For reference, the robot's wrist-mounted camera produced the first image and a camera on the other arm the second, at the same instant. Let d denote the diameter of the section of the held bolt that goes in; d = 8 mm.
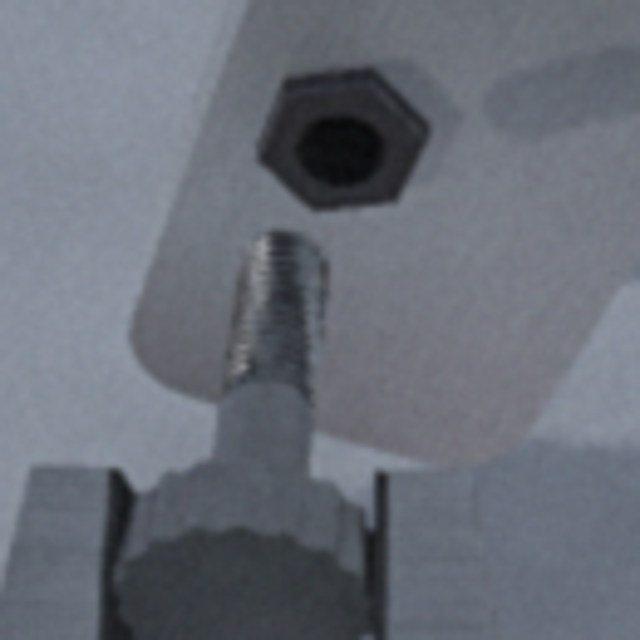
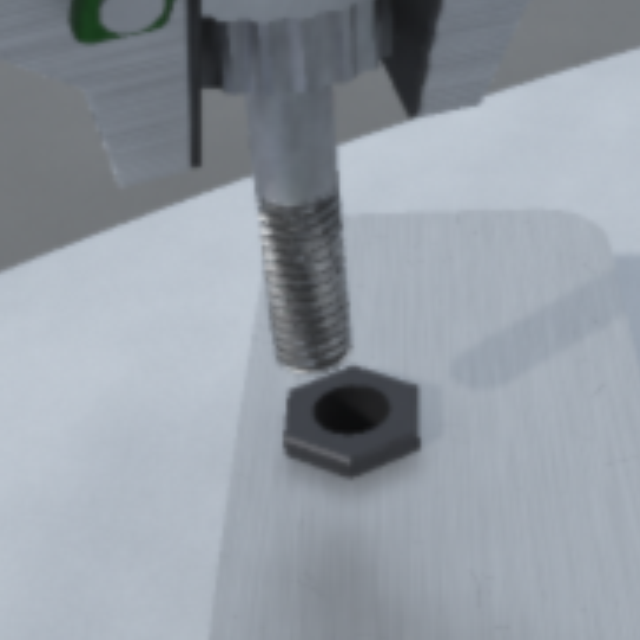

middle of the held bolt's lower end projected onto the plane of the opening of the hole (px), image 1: x=295, y=182
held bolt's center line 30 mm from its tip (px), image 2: x=287, y=74
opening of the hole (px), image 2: x=351, y=409
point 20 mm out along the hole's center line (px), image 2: x=337, y=250
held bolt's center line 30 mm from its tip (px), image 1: x=254, y=518
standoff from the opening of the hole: 11.4 mm
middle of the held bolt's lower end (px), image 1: x=285, y=260
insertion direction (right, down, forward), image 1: [0.00, -0.67, 0.75]
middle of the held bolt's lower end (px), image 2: x=313, y=353
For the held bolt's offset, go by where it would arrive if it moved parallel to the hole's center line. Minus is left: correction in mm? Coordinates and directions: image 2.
3.3 mm
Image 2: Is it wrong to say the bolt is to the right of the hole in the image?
Yes
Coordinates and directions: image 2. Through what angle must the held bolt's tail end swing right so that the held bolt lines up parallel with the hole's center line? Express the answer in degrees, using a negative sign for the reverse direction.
0.0
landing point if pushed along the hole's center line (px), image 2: x=323, y=441
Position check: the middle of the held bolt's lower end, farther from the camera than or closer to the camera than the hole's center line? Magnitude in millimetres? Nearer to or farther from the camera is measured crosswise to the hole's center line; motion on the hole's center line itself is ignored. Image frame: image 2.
closer, 4.7 mm
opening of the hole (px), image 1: x=341, y=151
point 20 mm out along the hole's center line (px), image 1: x=327, y=294
